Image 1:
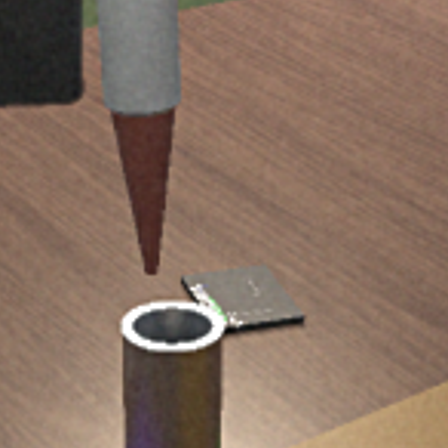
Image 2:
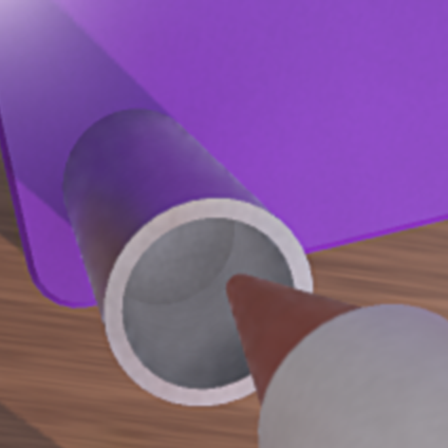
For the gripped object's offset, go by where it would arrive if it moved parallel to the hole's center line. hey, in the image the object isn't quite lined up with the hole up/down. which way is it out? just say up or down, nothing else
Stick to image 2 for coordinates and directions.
up
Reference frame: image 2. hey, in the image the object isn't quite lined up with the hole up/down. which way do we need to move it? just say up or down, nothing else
down
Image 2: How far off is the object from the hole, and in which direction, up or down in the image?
4.2 mm up
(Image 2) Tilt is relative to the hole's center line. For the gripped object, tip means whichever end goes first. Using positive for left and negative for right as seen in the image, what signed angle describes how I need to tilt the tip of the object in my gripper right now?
-3.7°
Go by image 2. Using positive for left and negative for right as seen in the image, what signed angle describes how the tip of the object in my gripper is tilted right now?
3.7°
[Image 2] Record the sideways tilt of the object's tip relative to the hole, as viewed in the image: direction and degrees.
Left, 3.7°
